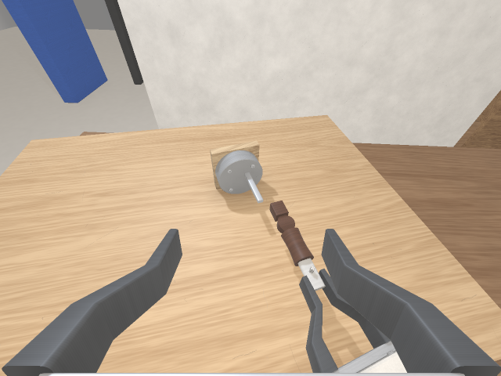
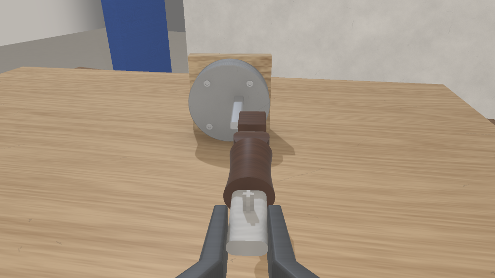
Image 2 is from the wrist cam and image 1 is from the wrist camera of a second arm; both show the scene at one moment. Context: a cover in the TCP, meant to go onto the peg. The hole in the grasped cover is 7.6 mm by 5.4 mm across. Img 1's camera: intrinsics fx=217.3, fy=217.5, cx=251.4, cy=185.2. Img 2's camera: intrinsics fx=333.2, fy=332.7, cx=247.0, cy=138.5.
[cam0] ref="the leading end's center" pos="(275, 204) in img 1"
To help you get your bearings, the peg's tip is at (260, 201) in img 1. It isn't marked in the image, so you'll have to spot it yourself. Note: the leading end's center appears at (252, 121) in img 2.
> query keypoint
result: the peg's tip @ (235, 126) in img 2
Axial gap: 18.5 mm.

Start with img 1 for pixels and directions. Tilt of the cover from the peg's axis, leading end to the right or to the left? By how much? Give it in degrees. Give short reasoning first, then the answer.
Leading end at (275, 204)
50 mm back along its center line: (295, 243)
If it were straight, that would be at (296, 242)
The difference has a component of 1.5 px to the left
At about 1.03 px/mm, that's 1.5 / 1.03 = 1.5 mm
Its back end leans asin(1.5 / 50) = 2° that way, so its leading end points to the right
Answer: Right, 2°
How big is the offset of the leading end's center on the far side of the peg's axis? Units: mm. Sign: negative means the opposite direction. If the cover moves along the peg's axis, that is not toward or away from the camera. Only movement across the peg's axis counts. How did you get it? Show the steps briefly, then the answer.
Img 1: leading end at (275, 204), peg at (260, 201)
Img 2: leading end at (252, 121), peg at (235, 126)
Let g be the gap along the axis, d the offset away from img 1's camera, and s the offset to the right in img 1
s ≈ 13.7 mm
In img 1 it looks 10.7 mm out along the axis: 0.81 g + 0.58 d - 0.02 s = 10.7
In img 2 it looks -3.8 mm out along the axis: 0.41 g + 0.81 d - 0.43 s = -3.8
Solving: g = 18.4 mm, d = -6.7 mm
Answer: -6.7
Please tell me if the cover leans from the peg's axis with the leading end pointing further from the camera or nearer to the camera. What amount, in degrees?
Nearer, 1°
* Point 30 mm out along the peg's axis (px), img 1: (270, 221)
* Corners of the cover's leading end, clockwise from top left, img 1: (270, 203), (282, 200), (280, 206), (269, 209)
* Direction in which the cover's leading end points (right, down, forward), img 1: [-0.32, -0.71, 0.63]
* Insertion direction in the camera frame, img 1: [-0.34, -0.68, 0.65]
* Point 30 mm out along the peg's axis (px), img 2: (233, 148)
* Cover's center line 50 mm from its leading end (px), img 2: (250, 170)
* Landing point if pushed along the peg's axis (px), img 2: (252, 109)
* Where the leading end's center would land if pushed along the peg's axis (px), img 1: (269, 193)
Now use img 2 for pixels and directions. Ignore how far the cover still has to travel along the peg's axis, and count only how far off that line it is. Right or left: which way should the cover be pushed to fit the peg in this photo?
It should be pushed to the left.
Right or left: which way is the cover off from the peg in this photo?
It's off to the right.
